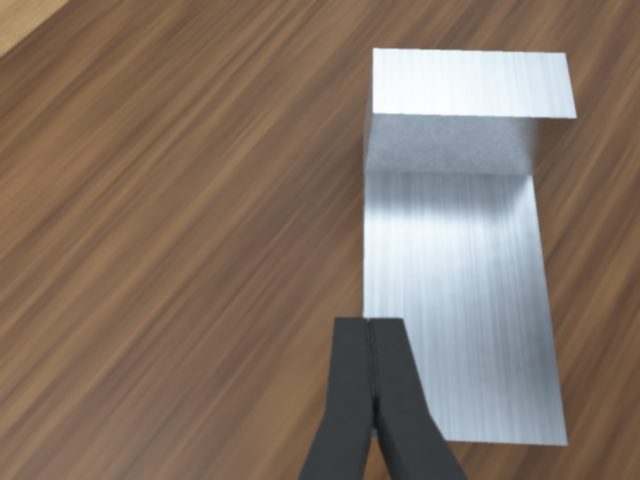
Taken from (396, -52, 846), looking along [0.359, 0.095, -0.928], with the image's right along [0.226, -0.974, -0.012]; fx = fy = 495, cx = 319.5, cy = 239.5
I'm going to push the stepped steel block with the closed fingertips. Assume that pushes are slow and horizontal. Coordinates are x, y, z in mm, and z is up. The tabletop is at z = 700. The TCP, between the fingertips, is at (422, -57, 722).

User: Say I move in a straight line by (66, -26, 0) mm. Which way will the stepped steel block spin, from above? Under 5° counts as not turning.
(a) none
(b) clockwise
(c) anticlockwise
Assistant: a
